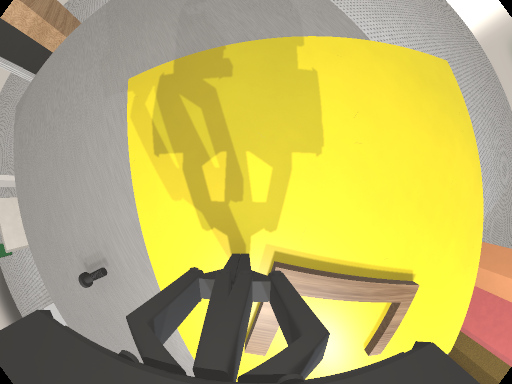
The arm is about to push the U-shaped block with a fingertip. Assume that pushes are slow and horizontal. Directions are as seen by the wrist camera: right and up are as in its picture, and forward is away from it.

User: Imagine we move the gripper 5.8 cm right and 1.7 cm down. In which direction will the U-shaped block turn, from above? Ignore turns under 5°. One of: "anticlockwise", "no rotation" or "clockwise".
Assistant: clockwise
